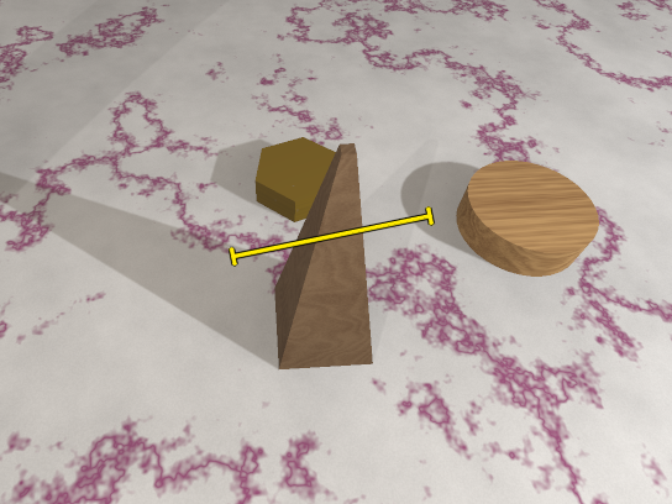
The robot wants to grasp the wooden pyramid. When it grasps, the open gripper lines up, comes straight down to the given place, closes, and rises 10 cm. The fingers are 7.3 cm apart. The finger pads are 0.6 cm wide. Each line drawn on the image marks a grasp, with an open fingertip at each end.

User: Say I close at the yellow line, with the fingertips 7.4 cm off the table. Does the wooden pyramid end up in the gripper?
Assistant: Yes.
